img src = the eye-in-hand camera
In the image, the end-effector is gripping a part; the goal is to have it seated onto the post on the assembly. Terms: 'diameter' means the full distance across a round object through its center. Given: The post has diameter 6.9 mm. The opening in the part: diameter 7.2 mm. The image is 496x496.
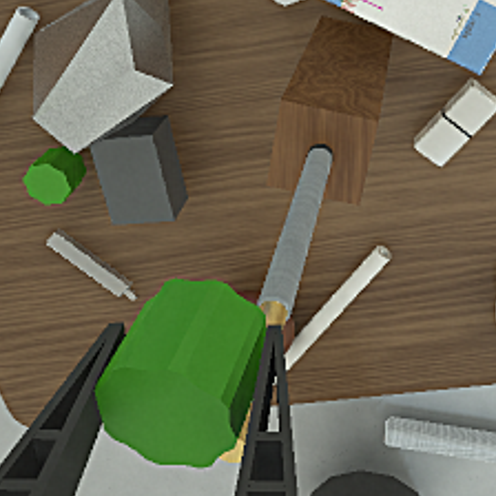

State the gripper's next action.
Swing the part's back end 3° right and 8° towards the camera, pivoting on its leading end. Move the part 0.0112 m right and 0.0289 m away from the camera. Then guide it straight on.
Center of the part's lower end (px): (209, 326)
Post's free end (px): (231, 449)
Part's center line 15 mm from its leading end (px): (175, 396)
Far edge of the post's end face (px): (226, 461)
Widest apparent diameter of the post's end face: 36 px
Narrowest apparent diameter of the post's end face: 25 px
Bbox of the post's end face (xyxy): [213, 436, 248, 462]
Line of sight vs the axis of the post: 49°
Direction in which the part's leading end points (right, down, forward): [0.16, -0.50, 0.85]
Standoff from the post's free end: 0.0017 m
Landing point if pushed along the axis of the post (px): (211, 320)
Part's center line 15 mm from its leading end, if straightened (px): (183, 389)
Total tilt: 8°
